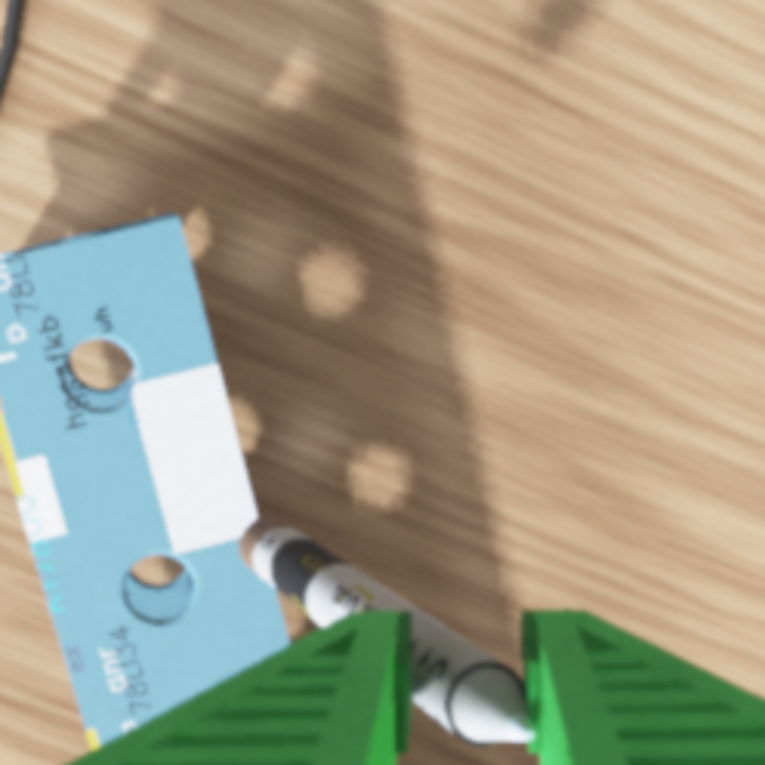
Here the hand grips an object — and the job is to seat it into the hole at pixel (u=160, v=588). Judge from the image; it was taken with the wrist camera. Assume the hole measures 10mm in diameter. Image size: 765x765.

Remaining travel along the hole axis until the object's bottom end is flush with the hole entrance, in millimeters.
Unclear when looking along the axis: about 15 to 43 mm. A look from the side would settle it.
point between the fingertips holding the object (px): (467, 652)
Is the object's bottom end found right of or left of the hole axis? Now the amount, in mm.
right, 14 mm
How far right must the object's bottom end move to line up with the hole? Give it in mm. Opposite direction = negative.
-14
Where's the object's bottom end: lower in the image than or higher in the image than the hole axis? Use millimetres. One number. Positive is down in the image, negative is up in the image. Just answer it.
-11
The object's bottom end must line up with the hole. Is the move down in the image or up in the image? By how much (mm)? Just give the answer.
down, 11 mm
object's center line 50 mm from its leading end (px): (366, 616)
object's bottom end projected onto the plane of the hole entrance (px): (254, 511)
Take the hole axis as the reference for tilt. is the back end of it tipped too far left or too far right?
right
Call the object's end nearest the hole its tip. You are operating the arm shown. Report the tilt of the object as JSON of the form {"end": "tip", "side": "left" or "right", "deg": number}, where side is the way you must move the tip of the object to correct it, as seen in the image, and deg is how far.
{"end": "tip", "side": "right", "deg": 9}
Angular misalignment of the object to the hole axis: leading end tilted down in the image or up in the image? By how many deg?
down, 2°
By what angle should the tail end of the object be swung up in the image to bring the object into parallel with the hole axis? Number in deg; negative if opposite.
-2
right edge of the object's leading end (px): (286, 542)
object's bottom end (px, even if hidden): (265, 543)
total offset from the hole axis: 18 mm
